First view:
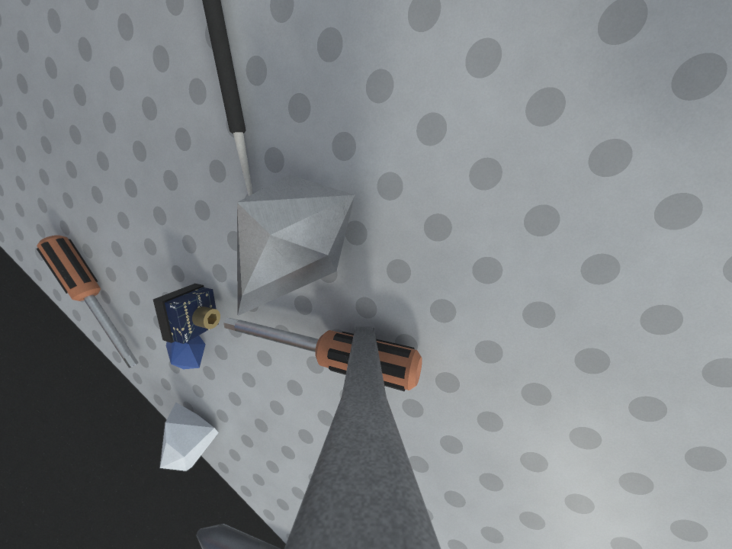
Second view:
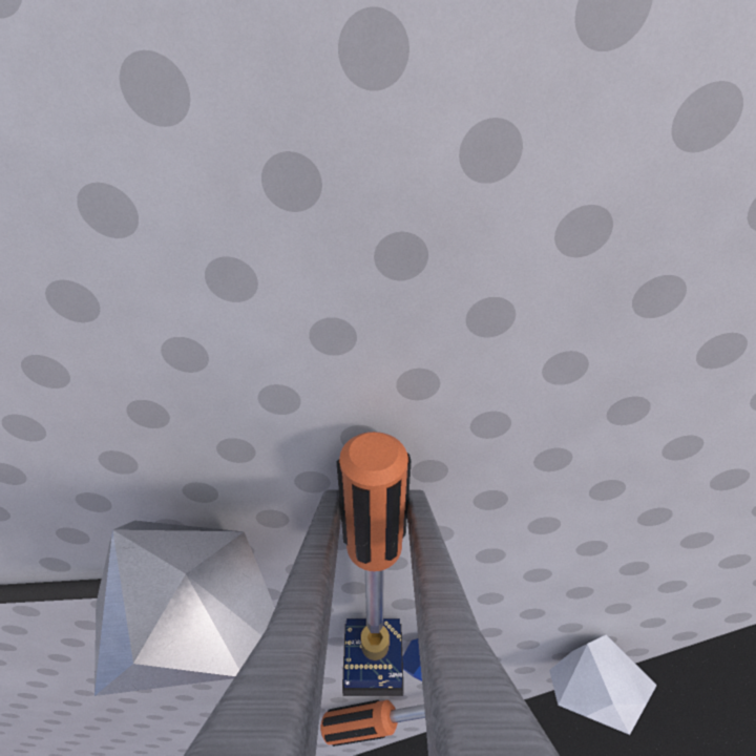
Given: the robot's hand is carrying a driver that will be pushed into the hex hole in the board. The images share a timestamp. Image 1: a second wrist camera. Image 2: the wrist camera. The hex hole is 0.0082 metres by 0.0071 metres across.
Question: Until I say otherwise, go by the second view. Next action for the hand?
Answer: It's lined up and straight, so slide it straight in.
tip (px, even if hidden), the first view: (227, 322)
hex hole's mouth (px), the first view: (212, 319)
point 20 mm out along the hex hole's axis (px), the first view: (234, 324)
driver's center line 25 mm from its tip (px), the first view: (257, 330)
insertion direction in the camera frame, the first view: [-0.92, -0.14, 0.36]
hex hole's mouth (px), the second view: (375, 637)
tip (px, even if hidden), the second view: (374, 626)
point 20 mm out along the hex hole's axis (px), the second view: (374, 620)
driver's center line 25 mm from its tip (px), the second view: (374, 603)
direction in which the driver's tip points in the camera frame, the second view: [0.00, 0.74, 0.67]
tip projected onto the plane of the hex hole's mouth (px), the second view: (375, 637)
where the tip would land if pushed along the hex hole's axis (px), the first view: (212, 319)
